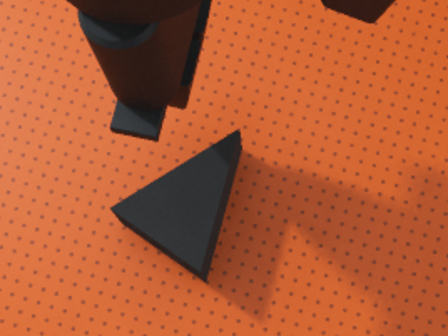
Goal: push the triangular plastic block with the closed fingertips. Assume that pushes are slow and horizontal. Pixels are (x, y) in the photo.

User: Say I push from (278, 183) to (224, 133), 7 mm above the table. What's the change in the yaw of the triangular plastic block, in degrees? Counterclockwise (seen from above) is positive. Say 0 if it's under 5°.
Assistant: 24
